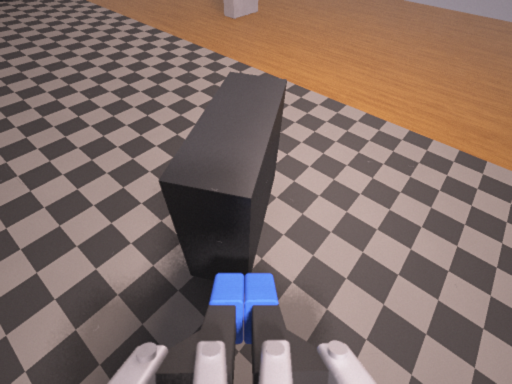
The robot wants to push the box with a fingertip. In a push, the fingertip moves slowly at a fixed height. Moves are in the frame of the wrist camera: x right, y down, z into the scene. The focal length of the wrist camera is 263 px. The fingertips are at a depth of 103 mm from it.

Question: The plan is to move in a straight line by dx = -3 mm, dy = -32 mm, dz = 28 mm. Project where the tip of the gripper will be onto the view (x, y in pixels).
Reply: (239, 207)

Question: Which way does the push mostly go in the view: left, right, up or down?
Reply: up

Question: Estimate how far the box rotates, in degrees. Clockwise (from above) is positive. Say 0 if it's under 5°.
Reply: 0

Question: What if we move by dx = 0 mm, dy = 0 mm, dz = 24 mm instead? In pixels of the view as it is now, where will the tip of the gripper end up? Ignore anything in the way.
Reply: (246, 272)

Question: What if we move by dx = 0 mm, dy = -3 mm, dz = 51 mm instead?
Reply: (248, 253)

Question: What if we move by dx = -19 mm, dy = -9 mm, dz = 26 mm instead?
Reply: (207, 252)

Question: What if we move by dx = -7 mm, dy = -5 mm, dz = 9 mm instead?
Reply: (228, 271)
